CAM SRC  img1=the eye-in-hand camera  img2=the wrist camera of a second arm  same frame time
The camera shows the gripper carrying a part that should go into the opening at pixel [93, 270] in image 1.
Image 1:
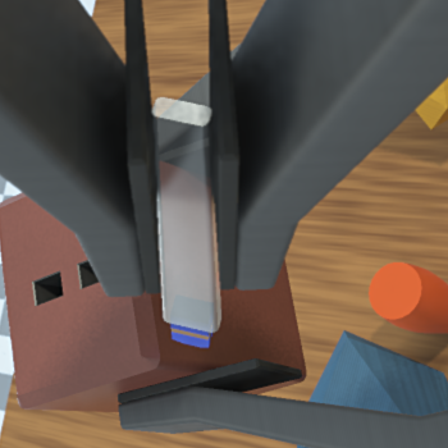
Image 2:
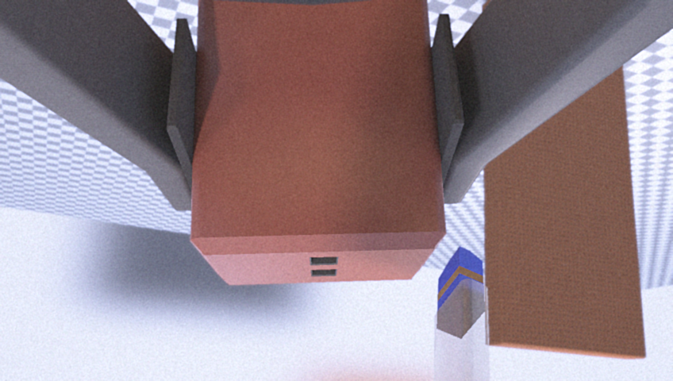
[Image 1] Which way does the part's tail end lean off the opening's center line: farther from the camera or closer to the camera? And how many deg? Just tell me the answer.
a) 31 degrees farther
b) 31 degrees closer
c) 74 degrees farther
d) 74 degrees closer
b
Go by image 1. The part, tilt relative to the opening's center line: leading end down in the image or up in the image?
Down
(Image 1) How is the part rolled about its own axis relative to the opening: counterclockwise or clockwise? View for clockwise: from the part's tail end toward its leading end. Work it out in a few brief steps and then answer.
Across its leading end, its midline runs from [185, 339] to [201, 342]
Matched to the opening, that would run from [185, 341] to [201, 340]
So it's rolled about 20° clockwise
=> Clockwise
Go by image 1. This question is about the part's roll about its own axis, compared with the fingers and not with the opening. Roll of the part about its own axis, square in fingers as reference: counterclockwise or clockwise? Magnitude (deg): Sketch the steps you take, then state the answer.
Across its leading end, its midline runs from [185, 339] to [201, 342]
Square in the fingers, that would run from [185, 341] to [201, 340]
So it's rolled about 17° clockwise
=> 17 degrees clockwise
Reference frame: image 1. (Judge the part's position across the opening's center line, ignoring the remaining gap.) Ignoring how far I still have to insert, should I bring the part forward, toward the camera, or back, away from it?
I should bring it back.
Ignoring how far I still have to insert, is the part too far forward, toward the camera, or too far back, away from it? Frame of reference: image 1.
It's too far forward.
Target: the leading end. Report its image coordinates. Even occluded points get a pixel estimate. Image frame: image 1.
[193, 341]
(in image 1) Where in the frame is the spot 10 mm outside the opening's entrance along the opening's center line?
[55, 263]
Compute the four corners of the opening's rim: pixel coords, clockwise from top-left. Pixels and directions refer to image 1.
[78, 264], [106, 253], [109, 277], [81, 287]
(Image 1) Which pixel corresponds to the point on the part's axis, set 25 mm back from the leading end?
[190, 275]
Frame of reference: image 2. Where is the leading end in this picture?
[459, 254]
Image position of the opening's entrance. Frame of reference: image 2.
[323, 261]
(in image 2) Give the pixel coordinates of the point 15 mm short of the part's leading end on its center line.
[460, 332]
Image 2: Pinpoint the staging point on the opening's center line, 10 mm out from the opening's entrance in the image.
[325, 318]
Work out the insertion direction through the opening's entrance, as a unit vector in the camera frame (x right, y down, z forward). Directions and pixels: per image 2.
[-0.03, -0.96, 0.29]
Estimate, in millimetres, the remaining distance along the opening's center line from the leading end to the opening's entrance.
3.9 mm
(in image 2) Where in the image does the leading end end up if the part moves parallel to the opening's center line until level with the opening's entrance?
[457, 227]
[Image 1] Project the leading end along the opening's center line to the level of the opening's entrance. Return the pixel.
[207, 342]
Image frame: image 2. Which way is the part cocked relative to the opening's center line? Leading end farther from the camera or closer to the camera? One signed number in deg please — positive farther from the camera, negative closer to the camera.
38
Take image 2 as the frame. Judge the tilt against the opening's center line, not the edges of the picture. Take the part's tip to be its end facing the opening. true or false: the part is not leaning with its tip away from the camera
false
